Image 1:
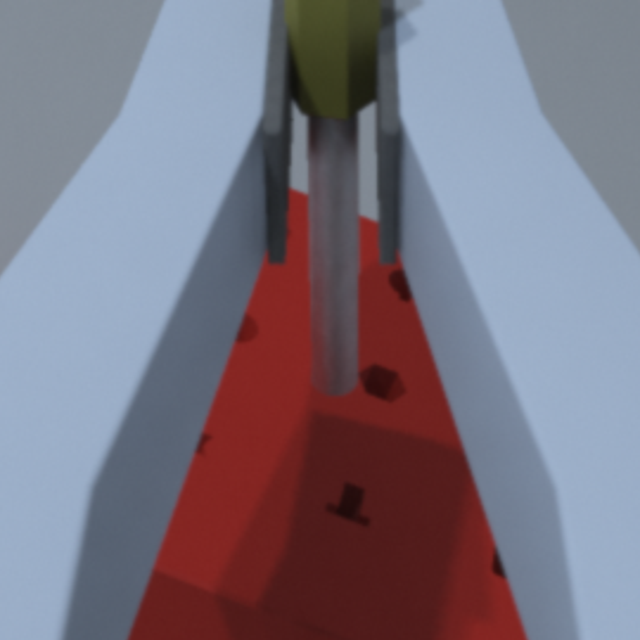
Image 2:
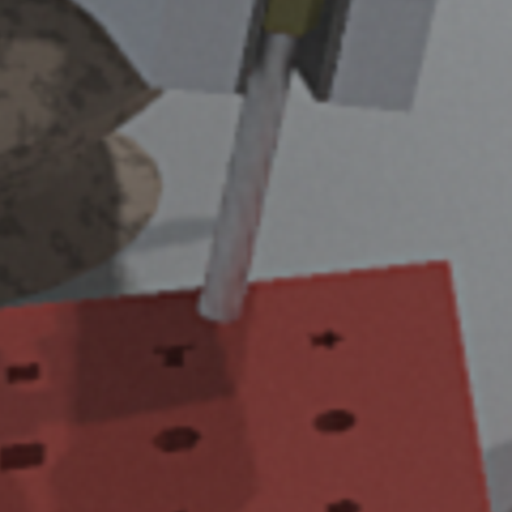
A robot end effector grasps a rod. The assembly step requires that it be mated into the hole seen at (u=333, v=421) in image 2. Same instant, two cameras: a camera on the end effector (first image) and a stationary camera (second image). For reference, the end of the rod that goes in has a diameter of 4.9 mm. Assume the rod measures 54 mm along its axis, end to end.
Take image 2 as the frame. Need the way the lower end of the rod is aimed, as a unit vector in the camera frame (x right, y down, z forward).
[-0.20, 0.88, 0.43]
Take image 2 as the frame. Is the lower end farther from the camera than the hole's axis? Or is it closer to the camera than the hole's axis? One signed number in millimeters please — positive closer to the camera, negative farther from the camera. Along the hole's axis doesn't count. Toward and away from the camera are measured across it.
-12.6
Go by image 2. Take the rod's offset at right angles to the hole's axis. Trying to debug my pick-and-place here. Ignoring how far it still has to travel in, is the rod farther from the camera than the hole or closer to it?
Farther
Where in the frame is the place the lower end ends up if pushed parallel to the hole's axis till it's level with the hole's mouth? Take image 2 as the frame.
(227, 379)
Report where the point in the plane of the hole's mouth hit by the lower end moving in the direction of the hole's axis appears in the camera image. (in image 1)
(310, 436)
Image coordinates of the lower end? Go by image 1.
(334, 380)
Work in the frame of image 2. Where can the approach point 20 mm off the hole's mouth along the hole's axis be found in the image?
(316, 269)
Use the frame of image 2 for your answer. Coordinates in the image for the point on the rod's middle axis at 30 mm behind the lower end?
(269, 76)
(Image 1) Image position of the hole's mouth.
(236, 325)
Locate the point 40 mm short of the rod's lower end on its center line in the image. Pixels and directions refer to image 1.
(332, 65)
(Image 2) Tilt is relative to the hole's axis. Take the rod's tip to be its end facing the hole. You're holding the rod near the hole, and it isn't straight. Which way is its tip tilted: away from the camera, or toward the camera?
toward
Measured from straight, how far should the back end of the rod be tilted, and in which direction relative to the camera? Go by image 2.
4°, toward the camera
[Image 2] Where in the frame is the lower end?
(218, 313)
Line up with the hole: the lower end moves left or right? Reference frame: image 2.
right
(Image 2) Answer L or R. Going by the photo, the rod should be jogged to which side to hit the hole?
R
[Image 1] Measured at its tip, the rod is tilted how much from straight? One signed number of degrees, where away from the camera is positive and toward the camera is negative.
+5°
